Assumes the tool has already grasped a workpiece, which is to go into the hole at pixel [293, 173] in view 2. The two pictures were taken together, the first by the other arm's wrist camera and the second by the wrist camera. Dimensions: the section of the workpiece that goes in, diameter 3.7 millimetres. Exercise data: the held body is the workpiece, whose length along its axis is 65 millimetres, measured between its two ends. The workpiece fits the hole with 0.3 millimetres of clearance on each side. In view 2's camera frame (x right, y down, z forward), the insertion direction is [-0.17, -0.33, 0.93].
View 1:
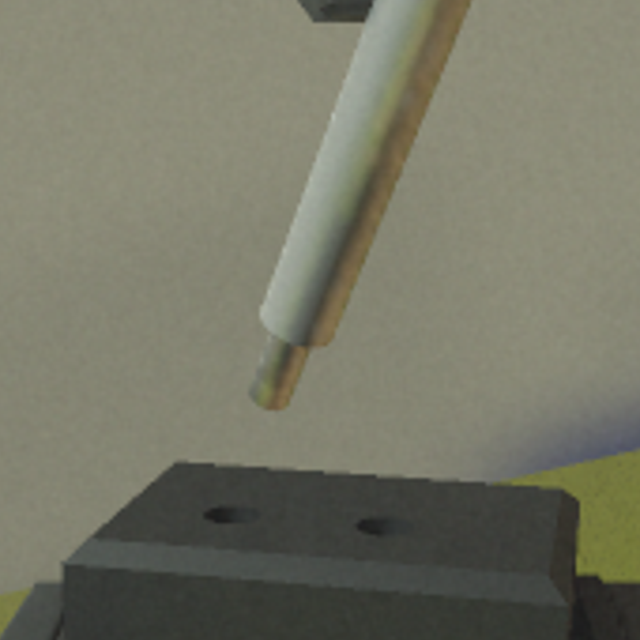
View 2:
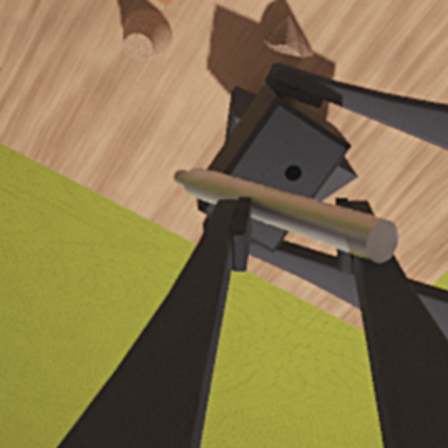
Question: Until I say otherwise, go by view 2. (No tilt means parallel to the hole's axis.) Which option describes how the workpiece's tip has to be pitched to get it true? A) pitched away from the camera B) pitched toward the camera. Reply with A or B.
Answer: B
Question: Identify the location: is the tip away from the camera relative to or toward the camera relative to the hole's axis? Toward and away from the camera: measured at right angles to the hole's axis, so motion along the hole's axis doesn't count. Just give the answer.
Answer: Toward
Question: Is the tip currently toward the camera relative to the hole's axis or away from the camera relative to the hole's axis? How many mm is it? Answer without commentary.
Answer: Toward, 6.3 mm
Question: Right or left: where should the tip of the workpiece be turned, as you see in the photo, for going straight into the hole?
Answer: right
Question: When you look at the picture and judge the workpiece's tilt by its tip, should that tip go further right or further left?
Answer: The tip should go further right.
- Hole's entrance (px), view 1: (384, 526)
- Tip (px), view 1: (268, 398)
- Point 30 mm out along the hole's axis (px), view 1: (397, 72)
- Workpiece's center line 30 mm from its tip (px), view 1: (393, 77)
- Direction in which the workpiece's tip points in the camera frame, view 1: [-0.33, 0.71, 0.62]
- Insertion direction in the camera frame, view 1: [-0.02, 0.95, 0.32]
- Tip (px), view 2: (180, 176)
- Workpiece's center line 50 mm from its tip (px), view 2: (317, 220)
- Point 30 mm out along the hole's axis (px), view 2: (317, 225)
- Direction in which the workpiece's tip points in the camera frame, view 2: [-0.60, -0.13, 0.79]
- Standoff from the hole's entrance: 3.2 mm
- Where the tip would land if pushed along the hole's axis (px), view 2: (180, 172)
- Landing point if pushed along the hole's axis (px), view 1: (268, 434)
